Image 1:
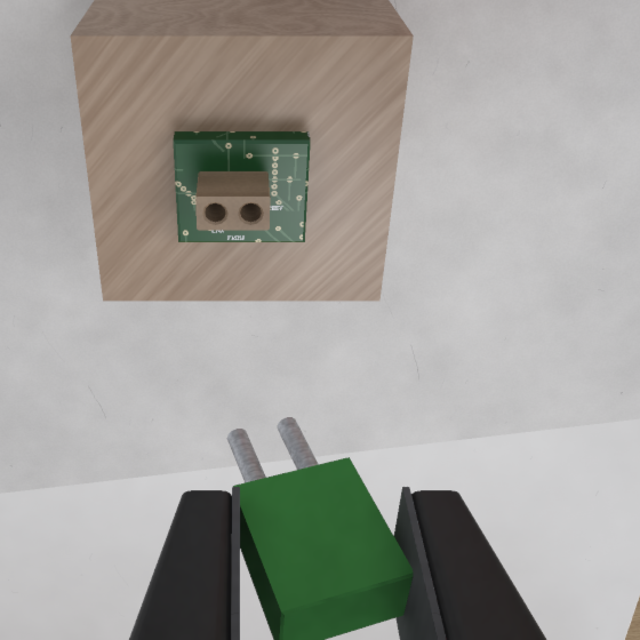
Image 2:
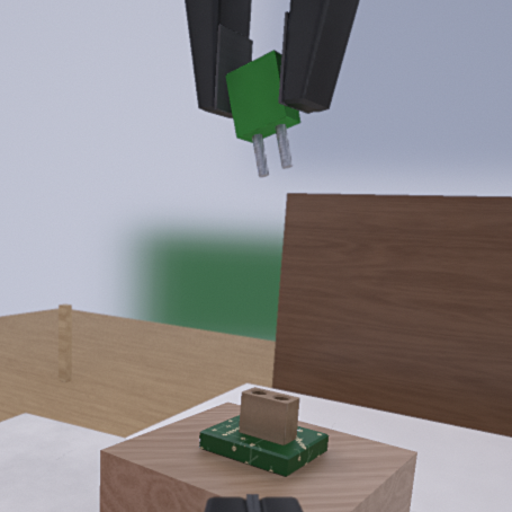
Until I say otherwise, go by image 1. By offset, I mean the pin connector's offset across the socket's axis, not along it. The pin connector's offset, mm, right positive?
4.9 mm
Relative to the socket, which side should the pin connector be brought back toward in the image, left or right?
Left
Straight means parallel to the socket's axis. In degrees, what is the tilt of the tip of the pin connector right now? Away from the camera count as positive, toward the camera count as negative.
-3°
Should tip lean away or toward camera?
away
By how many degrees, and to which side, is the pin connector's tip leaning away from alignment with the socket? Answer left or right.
18 degrees, left
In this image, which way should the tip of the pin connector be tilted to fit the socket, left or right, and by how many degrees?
Right, 18 degrees
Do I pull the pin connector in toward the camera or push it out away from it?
Pull it in toward the camera, 1.8 mm.
